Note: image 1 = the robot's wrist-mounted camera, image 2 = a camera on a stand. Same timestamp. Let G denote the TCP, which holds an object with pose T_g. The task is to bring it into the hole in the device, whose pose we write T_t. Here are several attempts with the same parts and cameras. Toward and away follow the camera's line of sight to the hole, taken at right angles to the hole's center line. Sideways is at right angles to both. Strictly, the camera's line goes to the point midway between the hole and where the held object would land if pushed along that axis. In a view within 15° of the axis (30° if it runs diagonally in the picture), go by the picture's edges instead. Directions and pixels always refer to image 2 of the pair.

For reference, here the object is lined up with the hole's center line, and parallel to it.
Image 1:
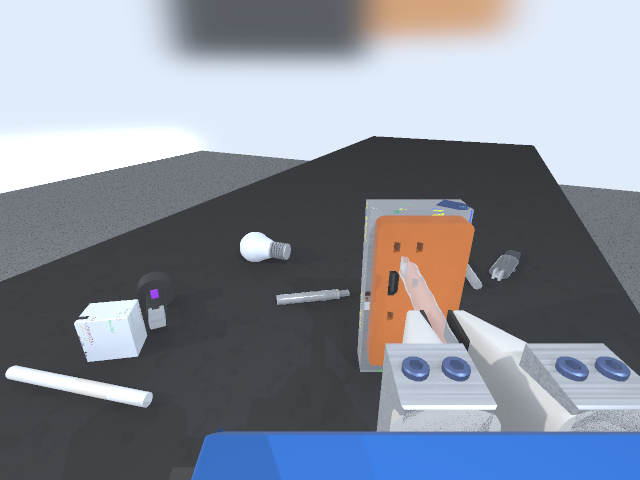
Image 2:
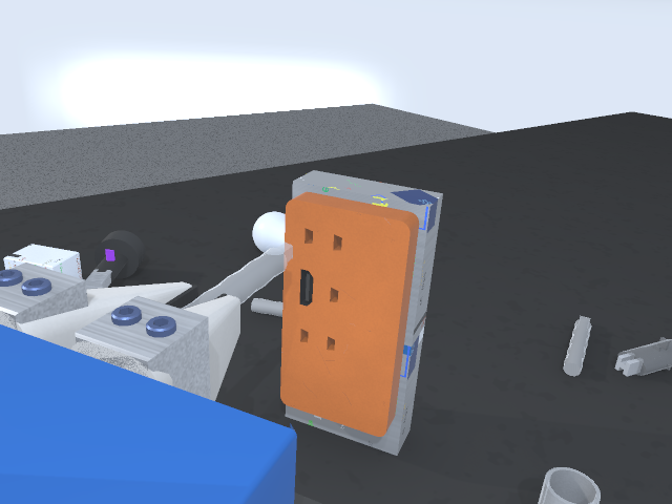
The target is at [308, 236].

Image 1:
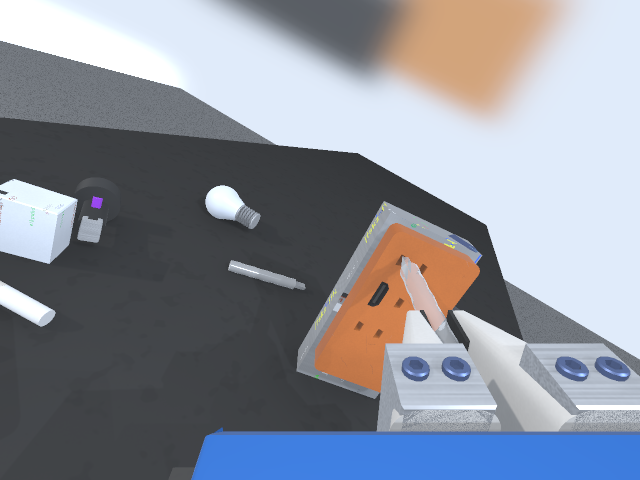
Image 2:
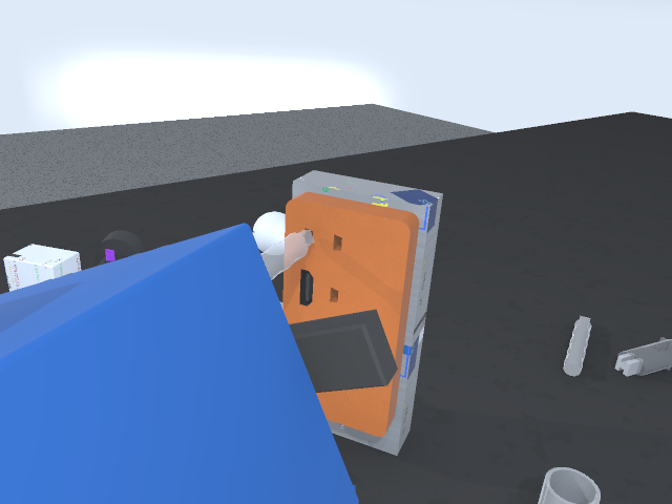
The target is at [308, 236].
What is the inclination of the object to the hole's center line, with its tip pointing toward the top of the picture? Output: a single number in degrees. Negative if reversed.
-0.4
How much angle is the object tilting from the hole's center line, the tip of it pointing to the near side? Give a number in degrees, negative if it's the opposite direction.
+0.4
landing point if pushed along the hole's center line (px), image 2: [311, 235]

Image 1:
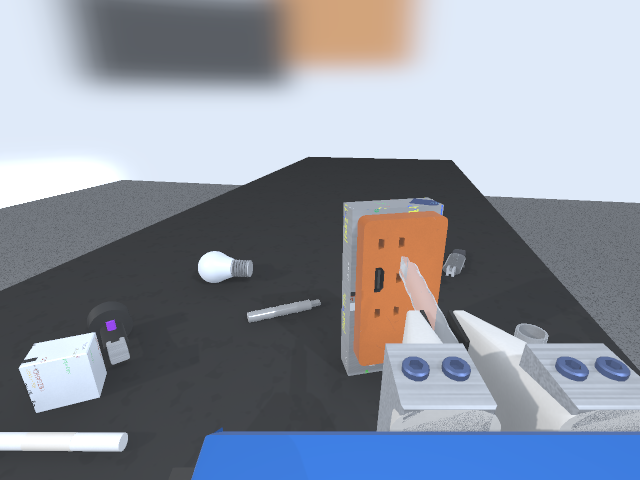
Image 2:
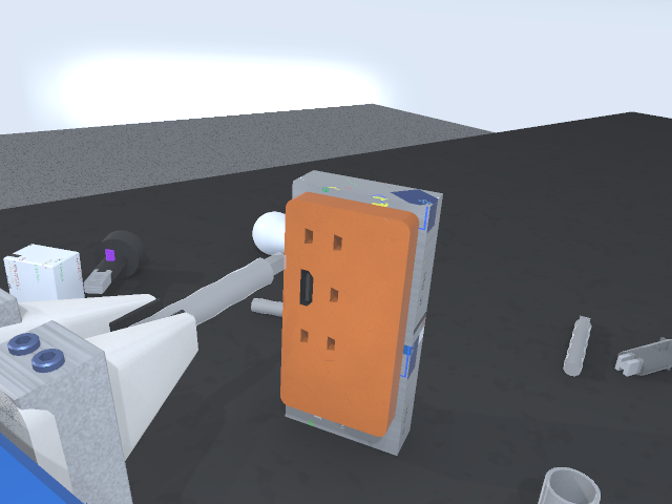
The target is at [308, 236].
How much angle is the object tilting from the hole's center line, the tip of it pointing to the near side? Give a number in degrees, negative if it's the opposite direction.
+11.0
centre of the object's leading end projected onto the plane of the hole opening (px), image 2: [313, 237]

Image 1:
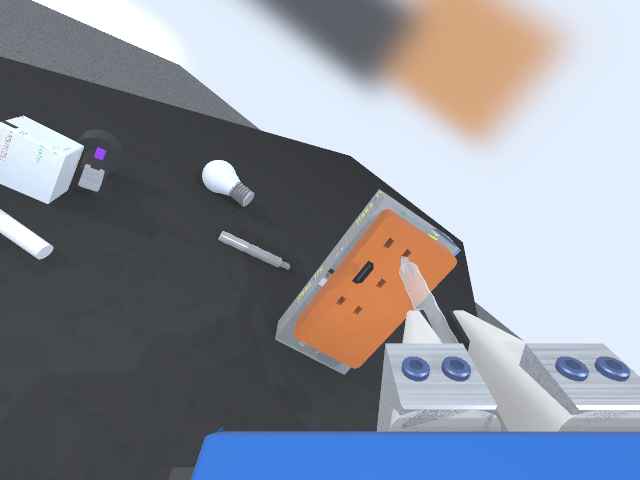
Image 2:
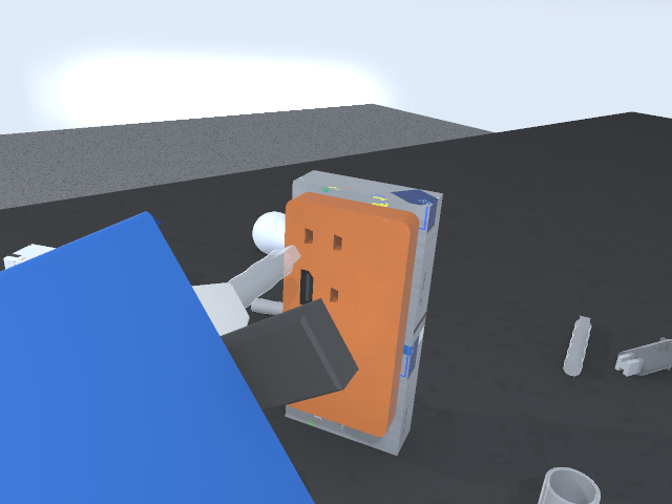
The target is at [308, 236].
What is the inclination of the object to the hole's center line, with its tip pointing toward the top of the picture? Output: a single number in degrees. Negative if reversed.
0.0
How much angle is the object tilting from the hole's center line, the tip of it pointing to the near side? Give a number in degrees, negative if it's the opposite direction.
0.0
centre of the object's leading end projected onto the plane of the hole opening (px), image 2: [317, 235]

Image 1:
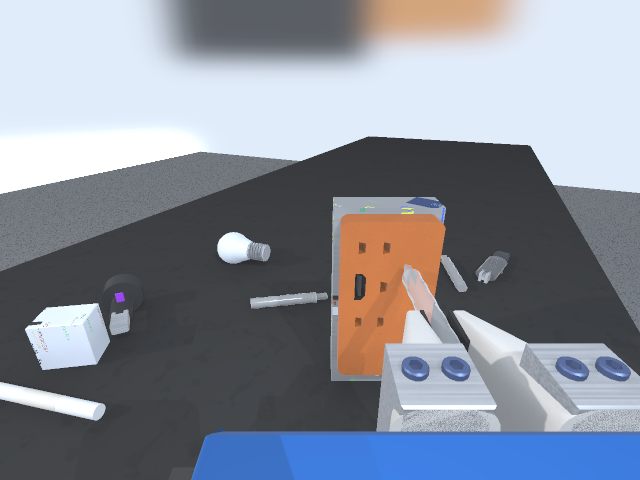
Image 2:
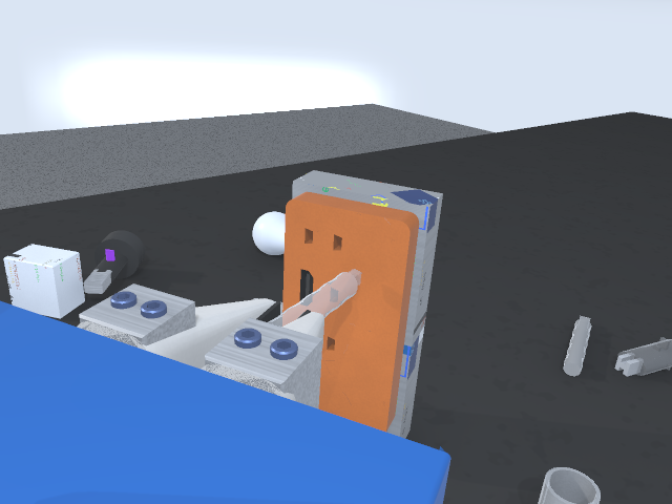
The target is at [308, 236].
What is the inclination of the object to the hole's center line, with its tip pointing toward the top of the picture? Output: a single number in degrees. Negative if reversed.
-4.9
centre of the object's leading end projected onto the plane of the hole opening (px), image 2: [360, 273]

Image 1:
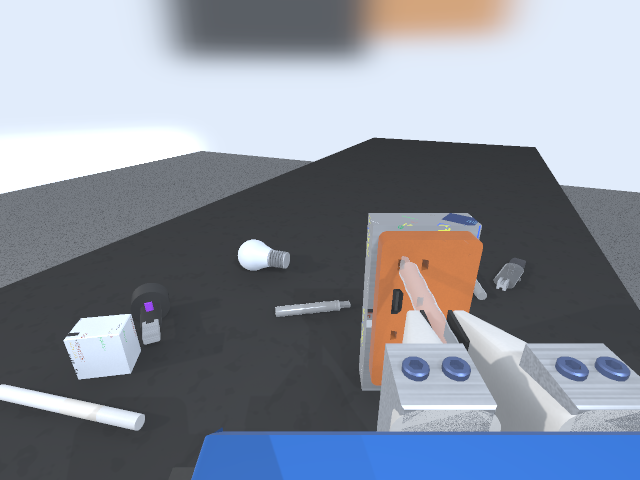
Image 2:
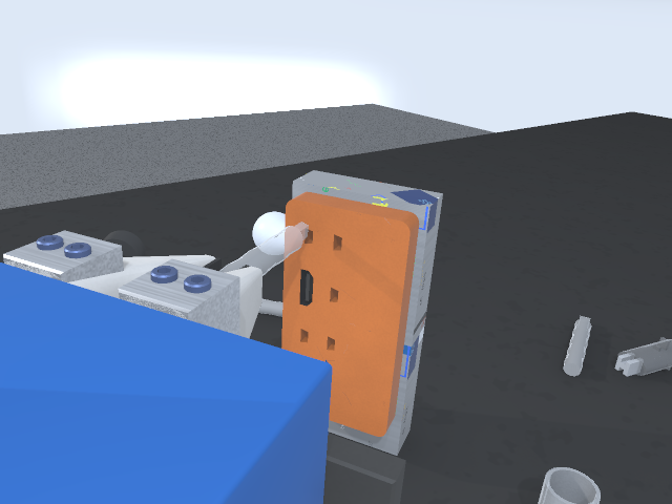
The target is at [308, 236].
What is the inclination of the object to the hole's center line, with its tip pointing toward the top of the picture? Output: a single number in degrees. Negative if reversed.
0.0
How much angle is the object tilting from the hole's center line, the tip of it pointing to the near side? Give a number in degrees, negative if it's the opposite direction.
0.0
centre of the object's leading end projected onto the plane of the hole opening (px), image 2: [309, 226]
